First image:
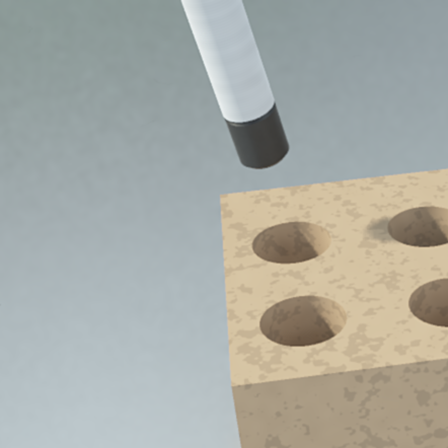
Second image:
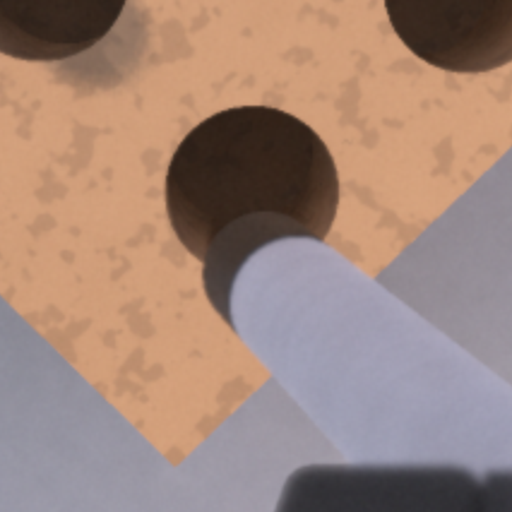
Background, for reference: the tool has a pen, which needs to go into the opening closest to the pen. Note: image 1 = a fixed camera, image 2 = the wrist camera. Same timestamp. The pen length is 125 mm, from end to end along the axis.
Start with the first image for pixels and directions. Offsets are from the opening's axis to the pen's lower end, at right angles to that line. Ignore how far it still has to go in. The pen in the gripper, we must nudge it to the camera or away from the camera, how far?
To the camera, 3 mm.

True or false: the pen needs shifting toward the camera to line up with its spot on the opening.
True

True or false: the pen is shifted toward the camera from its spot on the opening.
False

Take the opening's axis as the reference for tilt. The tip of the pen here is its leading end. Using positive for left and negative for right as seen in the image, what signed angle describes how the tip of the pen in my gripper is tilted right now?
-10°

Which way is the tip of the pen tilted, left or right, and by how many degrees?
Right, 10 degrees

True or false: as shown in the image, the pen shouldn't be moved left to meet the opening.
True

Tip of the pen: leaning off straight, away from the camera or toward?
Away

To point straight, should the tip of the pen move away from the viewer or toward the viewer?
toward

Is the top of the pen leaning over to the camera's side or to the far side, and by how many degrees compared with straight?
To the camera's side, 6 degrees.
